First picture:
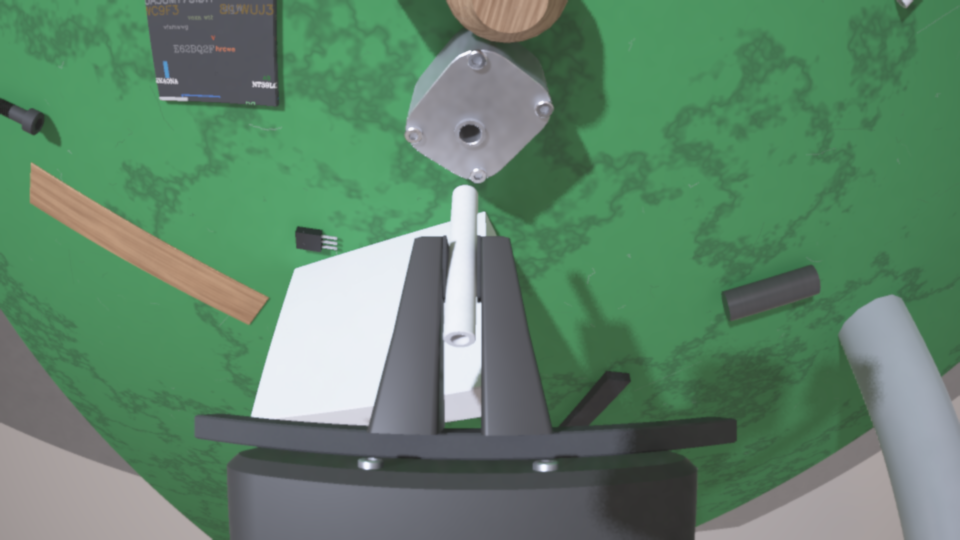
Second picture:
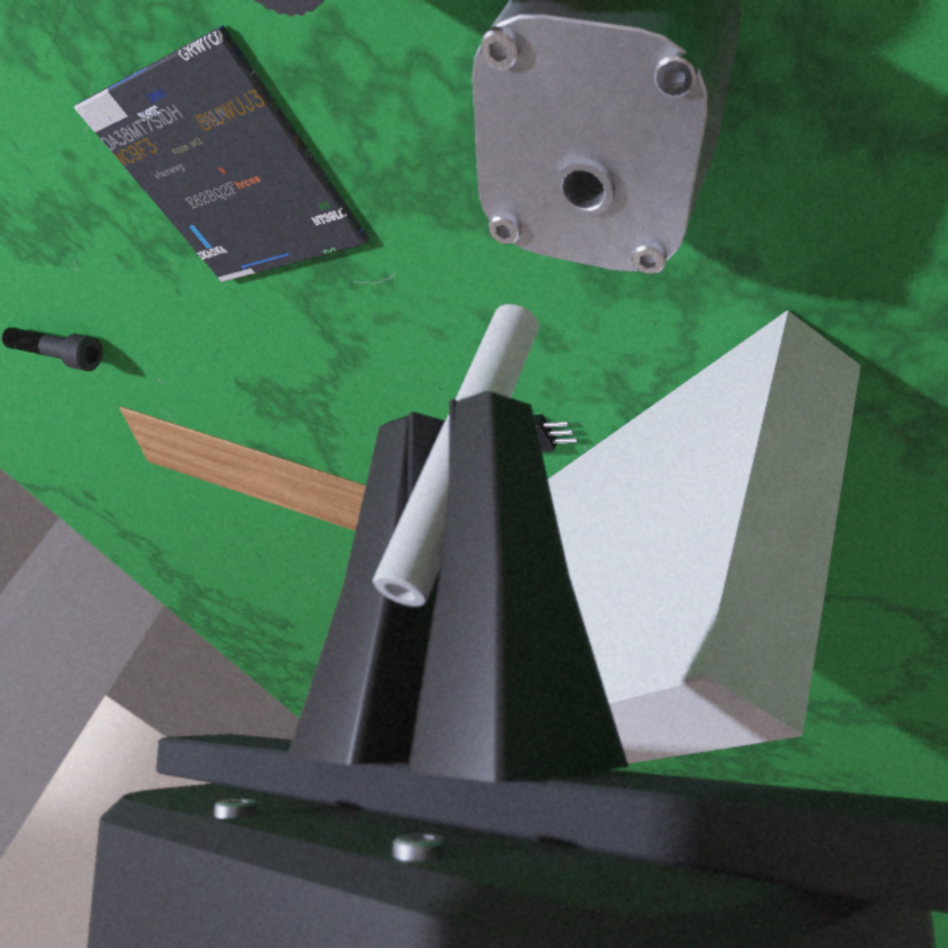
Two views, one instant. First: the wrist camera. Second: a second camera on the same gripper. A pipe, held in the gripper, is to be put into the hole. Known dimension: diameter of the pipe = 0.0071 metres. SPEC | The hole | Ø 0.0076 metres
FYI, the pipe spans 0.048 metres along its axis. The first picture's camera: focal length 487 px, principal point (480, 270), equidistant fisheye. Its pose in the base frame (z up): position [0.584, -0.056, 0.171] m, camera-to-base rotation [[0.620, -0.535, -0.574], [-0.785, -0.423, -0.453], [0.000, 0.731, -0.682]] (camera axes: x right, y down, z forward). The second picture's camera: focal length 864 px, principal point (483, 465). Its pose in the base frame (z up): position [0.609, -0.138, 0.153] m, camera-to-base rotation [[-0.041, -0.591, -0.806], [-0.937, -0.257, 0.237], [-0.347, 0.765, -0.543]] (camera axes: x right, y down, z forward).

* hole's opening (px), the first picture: (470, 134)
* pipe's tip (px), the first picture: (465, 195)
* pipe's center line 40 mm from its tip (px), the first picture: (460, 310)
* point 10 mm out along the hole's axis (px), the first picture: (469, 150)
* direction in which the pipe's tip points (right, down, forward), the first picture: [0.01, -0.76, 0.65]
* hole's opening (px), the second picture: (582, 190)
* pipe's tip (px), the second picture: (516, 321)
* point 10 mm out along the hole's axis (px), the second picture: (565, 226)
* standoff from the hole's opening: 3.33 cm
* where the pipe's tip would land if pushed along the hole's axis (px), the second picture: (579, 192)
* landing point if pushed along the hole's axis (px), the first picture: (467, 134)
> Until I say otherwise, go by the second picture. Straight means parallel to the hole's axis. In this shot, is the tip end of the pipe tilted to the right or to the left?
It's tilted to the left.
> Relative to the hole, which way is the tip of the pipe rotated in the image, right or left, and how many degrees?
Left, 2 degrees
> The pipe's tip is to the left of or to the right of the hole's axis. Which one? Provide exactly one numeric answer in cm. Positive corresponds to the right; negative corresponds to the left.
-0.04
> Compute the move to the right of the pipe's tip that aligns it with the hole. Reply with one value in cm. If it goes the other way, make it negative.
0.04
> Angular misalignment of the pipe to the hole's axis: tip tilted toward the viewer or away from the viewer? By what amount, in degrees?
toward, 2°
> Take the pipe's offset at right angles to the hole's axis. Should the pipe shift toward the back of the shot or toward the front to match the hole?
Toward the front
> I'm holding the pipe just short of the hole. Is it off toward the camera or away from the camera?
It's off away from the camera.
